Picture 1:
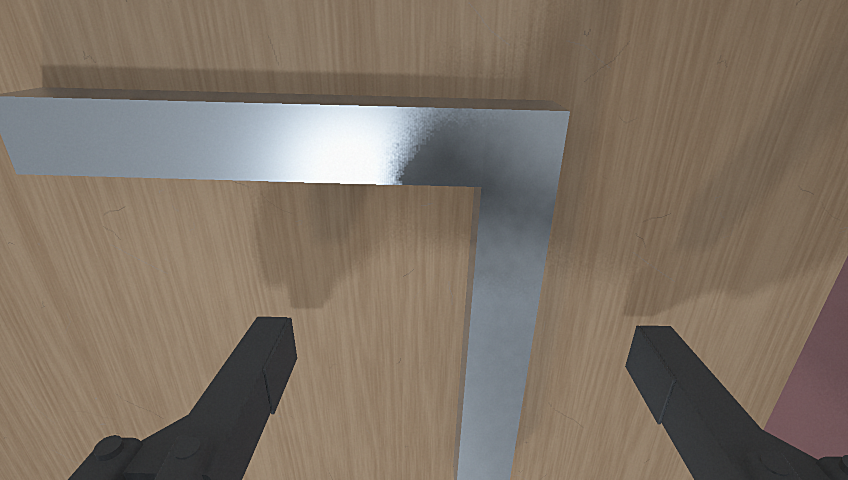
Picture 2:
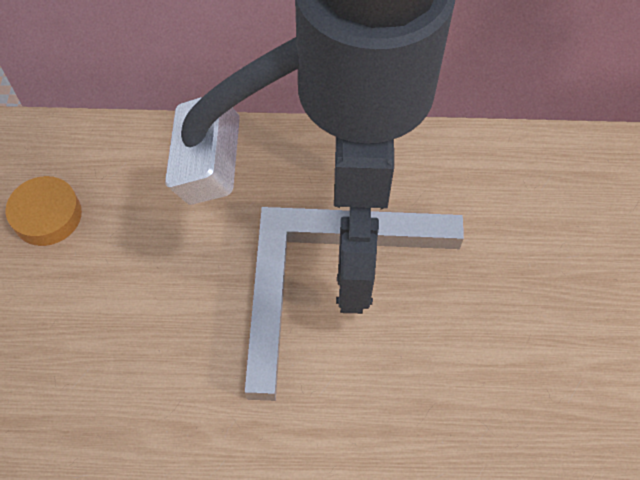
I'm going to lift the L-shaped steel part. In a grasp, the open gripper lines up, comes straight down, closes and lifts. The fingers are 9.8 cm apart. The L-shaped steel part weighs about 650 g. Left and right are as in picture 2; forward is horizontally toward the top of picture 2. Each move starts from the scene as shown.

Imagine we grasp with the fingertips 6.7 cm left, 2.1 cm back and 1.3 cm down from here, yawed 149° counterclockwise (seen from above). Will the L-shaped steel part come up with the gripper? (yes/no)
no

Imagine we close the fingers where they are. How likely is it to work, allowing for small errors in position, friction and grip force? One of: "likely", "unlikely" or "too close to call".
unlikely

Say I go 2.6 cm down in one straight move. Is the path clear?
No

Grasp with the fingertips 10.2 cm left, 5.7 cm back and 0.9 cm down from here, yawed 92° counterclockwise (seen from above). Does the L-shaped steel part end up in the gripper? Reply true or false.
false

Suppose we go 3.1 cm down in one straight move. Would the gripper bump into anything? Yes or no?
Yes

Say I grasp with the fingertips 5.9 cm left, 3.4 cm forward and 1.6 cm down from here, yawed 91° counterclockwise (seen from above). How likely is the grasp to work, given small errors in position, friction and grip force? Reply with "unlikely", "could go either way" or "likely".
unlikely

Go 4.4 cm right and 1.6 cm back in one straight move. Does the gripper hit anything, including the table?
No.

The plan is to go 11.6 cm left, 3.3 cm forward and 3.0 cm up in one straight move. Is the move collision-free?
Yes
